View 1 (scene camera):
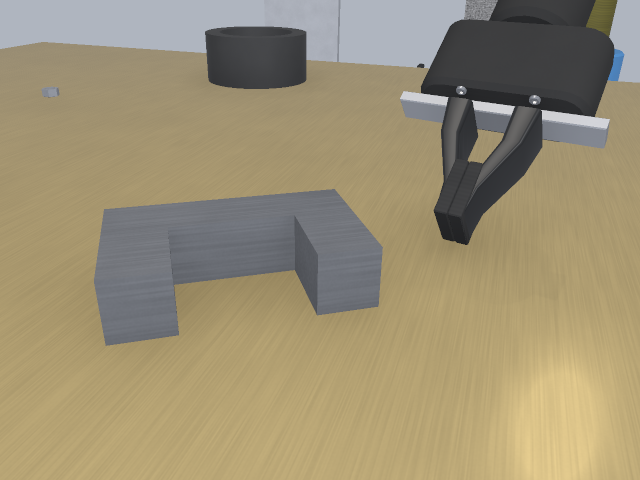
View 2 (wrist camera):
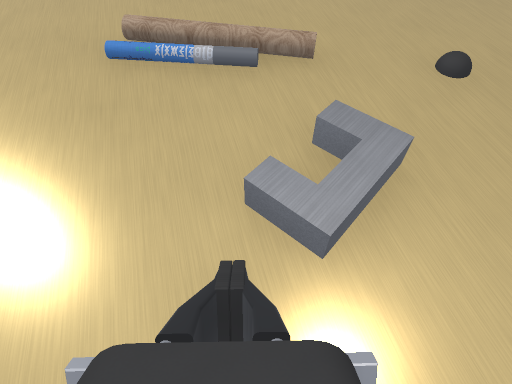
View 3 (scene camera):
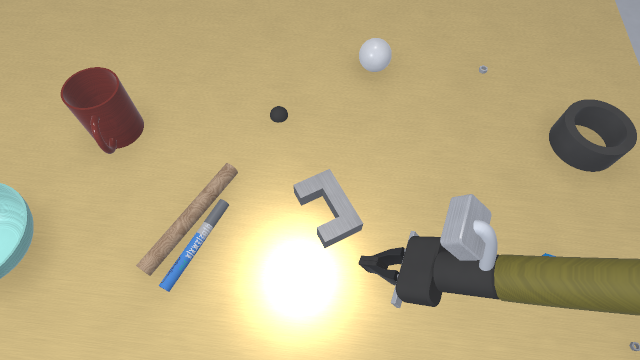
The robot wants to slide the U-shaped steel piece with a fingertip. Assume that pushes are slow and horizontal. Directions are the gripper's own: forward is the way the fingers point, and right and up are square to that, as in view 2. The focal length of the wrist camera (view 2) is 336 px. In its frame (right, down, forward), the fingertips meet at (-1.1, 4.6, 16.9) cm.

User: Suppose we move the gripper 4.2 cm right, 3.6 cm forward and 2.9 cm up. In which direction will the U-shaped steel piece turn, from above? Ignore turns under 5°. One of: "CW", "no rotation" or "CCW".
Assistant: no rotation

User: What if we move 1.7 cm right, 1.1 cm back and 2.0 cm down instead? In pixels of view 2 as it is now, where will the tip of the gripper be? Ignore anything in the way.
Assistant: (268, 333)
